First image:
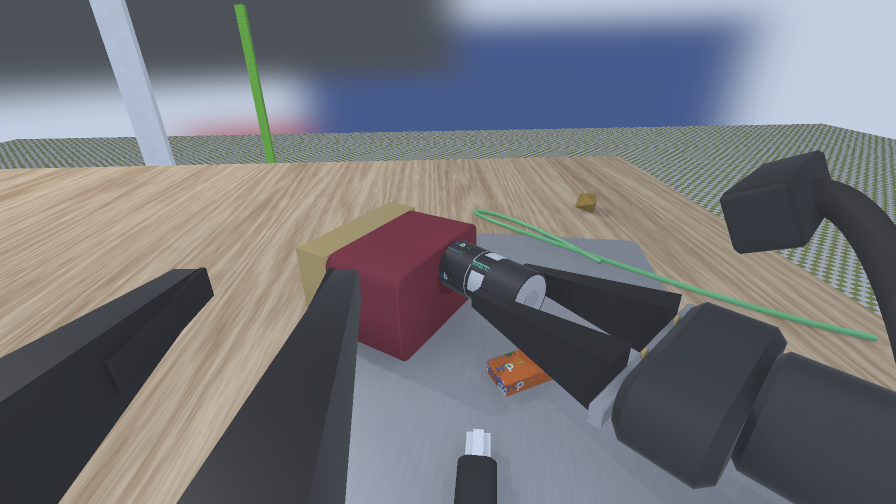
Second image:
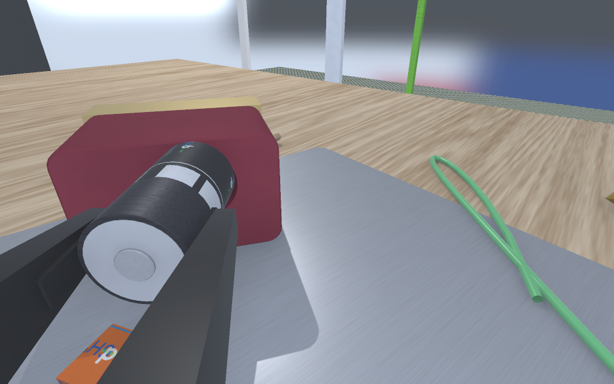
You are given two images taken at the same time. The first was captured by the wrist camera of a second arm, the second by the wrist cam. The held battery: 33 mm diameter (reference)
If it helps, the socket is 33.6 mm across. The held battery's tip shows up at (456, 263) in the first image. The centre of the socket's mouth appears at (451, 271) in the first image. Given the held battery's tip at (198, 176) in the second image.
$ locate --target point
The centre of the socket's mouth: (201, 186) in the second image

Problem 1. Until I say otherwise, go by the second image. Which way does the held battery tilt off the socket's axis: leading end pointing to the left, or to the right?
right
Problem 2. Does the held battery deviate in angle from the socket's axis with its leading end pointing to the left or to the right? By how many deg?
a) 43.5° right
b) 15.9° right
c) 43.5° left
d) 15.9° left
b
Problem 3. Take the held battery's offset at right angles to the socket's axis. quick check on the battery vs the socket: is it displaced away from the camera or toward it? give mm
toward the camera, 7.3 mm
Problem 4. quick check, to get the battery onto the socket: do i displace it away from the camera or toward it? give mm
away from the camera, 7.3 mm
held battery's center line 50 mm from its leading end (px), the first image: (515, 292)
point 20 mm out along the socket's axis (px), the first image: (477, 278)
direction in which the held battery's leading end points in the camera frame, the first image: [-0.68, -0.31, 0.67]
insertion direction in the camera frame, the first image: [-0.85, -0.23, 0.47]
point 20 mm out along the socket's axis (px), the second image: (201, 206)
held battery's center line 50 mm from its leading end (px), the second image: (151, 241)
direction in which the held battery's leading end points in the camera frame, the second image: [0.01, -0.46, 0.89]
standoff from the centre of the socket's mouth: 4.4 mm
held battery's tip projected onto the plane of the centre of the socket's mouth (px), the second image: (198, 172)
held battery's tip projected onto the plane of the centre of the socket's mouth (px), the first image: (450, 262)
